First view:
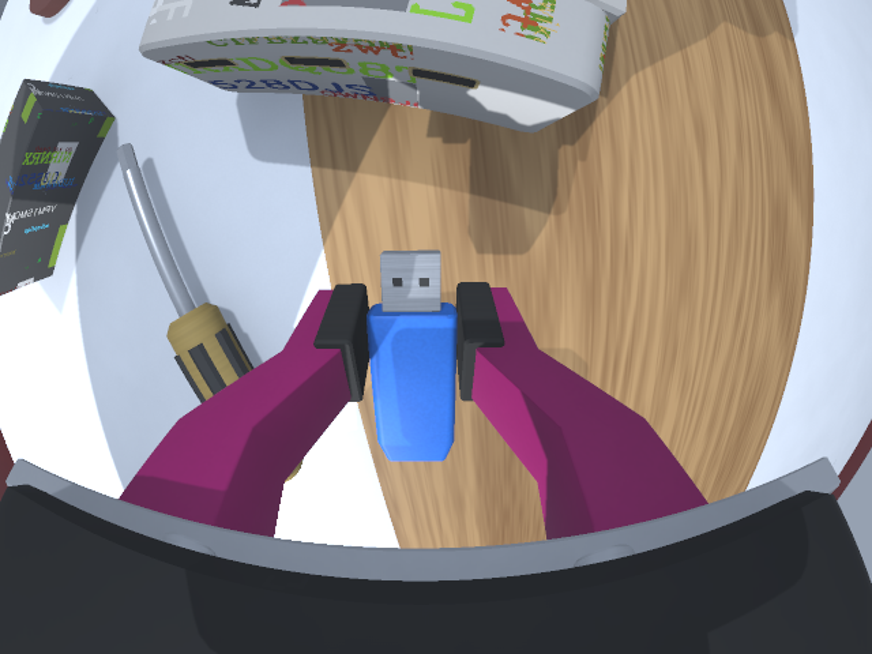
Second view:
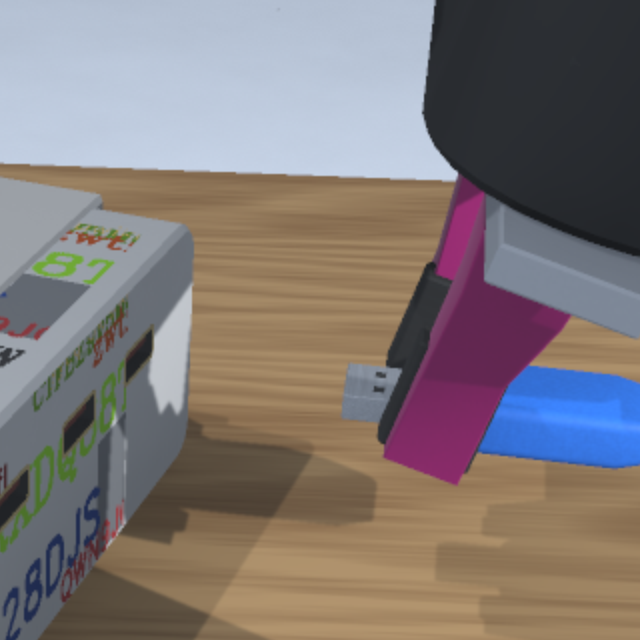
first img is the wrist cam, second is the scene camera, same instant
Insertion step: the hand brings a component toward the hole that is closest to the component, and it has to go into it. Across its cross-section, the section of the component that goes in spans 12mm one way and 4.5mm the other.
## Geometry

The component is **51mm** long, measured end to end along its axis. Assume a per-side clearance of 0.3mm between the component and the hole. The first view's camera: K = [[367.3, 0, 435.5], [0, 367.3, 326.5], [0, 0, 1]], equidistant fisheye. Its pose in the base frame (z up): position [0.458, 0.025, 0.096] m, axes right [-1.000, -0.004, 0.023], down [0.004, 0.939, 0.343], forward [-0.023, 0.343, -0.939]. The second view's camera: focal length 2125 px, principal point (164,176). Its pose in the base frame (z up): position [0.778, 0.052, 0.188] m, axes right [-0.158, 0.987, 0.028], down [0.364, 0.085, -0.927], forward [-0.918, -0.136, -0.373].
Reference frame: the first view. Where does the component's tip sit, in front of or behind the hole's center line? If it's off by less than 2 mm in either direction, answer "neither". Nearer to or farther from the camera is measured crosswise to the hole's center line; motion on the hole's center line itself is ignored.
neither
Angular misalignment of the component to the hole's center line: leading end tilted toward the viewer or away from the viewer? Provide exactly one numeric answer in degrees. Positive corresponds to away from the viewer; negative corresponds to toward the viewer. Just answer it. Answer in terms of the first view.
-1.0
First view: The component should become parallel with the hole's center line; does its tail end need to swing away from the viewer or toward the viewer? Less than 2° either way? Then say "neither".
neither
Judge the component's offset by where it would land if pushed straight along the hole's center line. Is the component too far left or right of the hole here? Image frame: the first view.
right
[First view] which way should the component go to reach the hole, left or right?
left
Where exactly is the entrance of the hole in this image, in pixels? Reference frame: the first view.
(443,77)
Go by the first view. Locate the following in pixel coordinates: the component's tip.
(410,252)
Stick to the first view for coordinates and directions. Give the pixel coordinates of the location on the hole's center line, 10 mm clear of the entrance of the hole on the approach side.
(433,123)
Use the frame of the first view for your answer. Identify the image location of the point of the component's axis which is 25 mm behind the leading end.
(413,364)
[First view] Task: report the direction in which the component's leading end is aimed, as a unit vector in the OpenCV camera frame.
[0.00, -0.93, -0.36]
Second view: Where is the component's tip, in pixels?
(344,390)
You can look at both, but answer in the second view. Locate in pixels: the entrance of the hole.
(138,355)
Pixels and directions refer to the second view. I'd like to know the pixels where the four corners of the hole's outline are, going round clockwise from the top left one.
(152,327), (151,353), (125,384), (125,357)
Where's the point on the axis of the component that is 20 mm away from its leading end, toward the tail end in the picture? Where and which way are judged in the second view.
(465,404)
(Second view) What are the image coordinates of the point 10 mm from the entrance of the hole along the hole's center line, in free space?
(193,366)
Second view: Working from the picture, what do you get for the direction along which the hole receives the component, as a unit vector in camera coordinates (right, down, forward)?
[-0.94, -0.16, 0.32]
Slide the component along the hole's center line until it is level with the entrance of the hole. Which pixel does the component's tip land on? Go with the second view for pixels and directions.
(140,350)
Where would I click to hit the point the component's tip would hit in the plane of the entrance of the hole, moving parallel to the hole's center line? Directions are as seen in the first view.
(448,77)
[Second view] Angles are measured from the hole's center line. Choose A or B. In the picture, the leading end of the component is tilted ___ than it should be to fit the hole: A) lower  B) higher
A
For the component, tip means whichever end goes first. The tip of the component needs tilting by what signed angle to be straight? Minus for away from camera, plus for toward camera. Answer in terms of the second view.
-11.1°
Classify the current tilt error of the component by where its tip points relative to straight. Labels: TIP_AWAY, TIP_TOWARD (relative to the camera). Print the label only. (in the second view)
TIP_TOWARD
